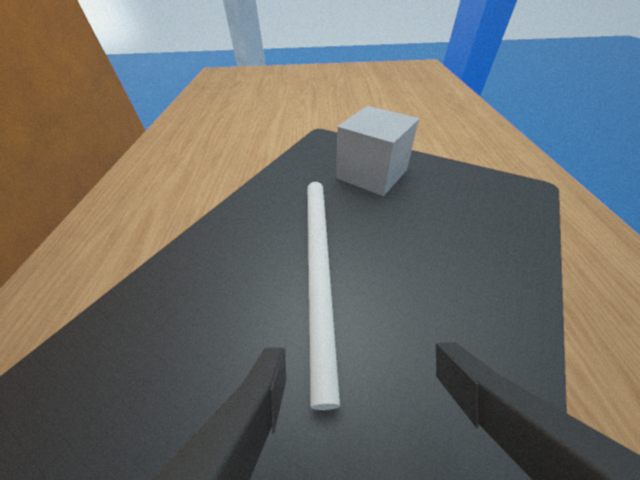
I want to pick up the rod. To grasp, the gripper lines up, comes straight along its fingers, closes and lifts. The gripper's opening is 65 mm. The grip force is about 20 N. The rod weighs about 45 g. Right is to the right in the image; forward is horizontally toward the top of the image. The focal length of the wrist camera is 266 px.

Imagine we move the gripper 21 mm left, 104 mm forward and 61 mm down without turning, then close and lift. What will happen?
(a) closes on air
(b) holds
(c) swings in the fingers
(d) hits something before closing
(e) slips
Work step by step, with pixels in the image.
Open fingertips: [280, 261] and [354, 259]
Their height above the table: 9 mm
Way in: clear.
The fingers overlap it by 18 mm from their tips.
Width at the pads: 16 mm
Once gripped, the pads press on it head-on.
Weight: about 45 g
Center of mass: [318, 263]
The pads can hold that.
Answer: b
